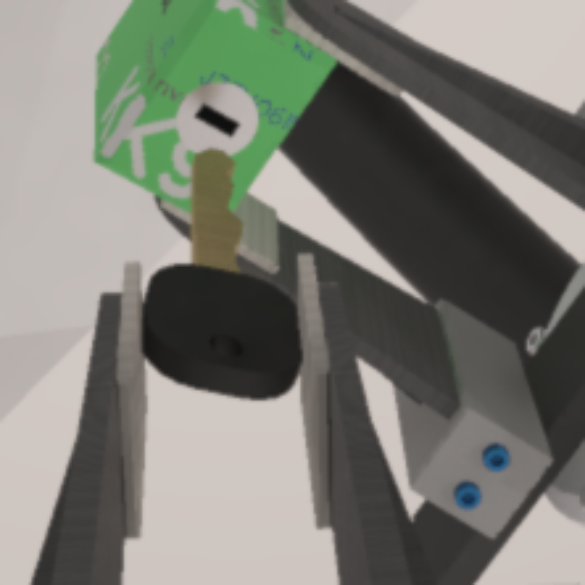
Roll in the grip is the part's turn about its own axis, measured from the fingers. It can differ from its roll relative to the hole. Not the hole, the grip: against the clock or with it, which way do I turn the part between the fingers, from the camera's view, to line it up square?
against
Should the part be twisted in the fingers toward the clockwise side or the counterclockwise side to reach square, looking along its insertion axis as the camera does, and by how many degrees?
the counterclockwise side, 16 degrees
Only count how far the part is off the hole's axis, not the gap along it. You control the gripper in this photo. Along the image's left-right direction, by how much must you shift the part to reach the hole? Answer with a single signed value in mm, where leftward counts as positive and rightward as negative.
-1 mm
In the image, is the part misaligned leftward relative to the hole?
Yes
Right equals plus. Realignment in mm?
1 mm
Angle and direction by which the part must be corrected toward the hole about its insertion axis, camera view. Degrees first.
19° clockwise
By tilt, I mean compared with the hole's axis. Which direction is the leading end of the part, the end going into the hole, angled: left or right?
right
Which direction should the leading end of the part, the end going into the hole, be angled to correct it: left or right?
left
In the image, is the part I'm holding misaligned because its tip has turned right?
Yes
